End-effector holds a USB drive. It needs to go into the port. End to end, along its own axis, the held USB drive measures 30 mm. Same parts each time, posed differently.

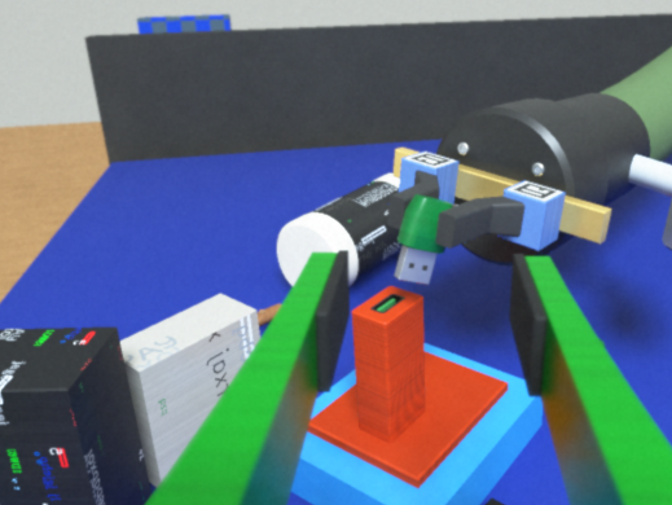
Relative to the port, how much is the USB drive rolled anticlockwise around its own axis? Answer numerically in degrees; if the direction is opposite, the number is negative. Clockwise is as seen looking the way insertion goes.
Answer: -31

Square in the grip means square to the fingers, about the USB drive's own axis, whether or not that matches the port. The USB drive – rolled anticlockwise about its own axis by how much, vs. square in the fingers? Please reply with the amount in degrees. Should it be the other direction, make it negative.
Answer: -31

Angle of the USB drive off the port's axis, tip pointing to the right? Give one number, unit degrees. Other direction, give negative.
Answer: -17

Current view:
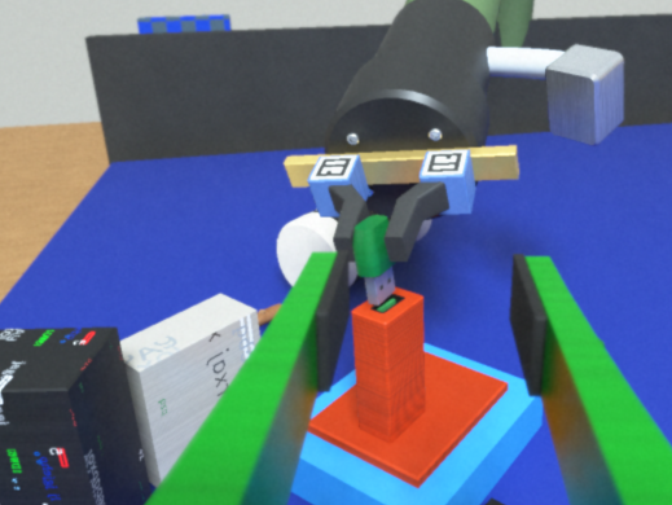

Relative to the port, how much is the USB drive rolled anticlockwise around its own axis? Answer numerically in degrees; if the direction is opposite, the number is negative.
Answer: +6

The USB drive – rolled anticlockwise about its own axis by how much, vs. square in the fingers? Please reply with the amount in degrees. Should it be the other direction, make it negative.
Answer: -16

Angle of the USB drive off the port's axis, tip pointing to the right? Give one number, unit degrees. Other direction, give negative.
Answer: +5

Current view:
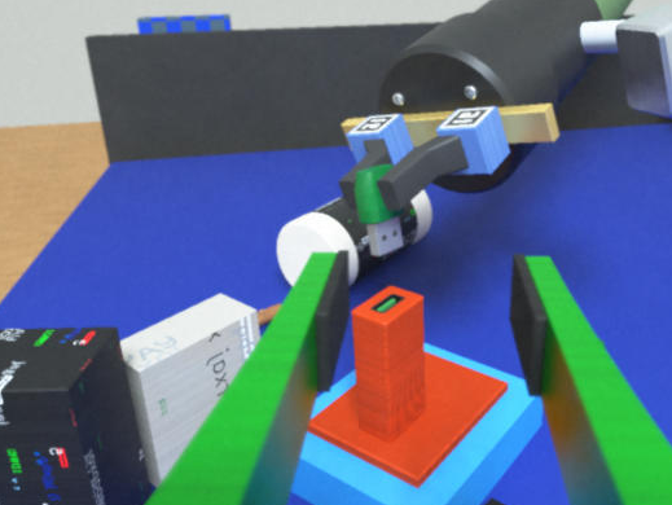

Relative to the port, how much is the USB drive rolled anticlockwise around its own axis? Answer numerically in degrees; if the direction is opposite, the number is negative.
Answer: -6

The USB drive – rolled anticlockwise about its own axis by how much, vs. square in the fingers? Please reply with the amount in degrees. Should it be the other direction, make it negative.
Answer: -6

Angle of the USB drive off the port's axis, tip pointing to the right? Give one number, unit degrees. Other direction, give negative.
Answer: +7

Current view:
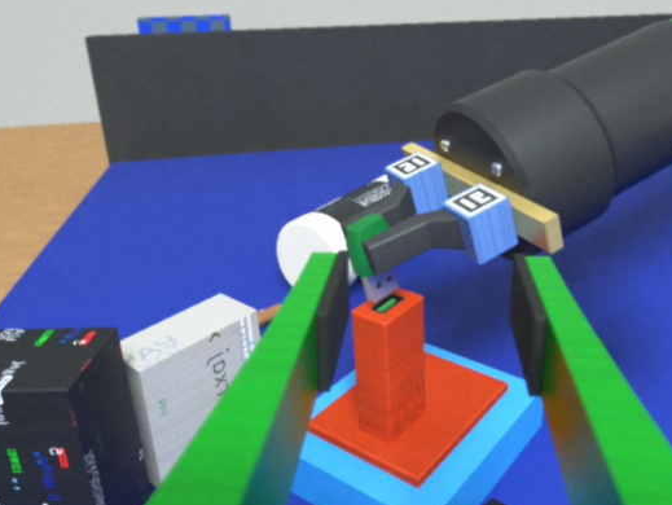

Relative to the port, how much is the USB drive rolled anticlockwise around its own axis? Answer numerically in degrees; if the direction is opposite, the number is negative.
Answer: -12

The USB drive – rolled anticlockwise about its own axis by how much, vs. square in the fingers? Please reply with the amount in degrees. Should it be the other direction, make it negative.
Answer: +14

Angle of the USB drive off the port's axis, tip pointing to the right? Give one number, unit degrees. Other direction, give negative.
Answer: +11
